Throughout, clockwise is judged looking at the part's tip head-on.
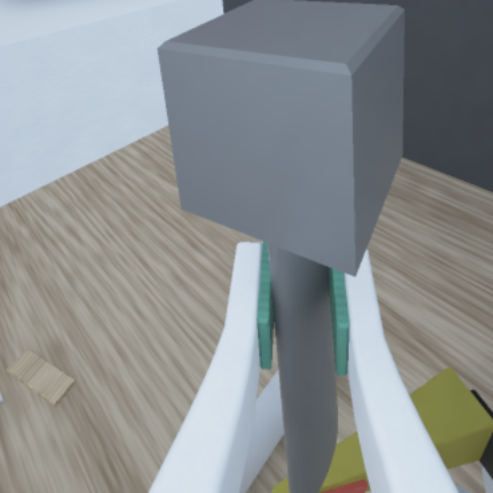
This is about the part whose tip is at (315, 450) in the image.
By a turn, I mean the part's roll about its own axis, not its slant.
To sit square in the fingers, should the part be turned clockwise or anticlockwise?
clockwise

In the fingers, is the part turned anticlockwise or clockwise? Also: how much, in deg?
anticlockwise, 24.7°

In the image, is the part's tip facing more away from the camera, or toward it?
away
